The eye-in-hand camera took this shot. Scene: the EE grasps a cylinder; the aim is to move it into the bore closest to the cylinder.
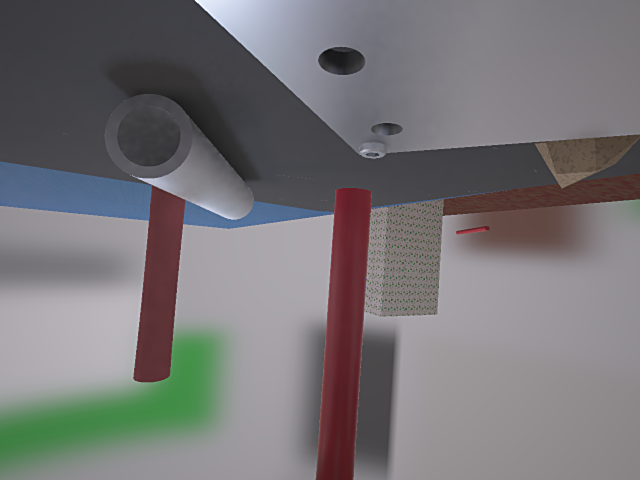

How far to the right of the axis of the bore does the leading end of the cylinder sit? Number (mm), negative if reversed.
3

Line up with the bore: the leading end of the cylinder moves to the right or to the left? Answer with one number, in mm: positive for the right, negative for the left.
-3

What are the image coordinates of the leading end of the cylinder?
(353, 191)

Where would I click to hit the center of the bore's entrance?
(341, 61)

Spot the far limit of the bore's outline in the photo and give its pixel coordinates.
(341, 75)

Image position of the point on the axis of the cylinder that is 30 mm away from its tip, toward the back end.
(339, 404)

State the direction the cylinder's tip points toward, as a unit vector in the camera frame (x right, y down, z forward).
[0.07, -1.00, 0.04]

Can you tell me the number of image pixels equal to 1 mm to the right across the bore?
6.8

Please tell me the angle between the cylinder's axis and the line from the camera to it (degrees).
79°

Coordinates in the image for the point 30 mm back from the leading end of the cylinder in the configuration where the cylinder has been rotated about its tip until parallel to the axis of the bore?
(339, 405)

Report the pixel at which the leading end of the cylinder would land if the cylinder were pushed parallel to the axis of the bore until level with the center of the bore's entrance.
(362, 63)

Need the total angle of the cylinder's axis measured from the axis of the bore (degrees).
0°
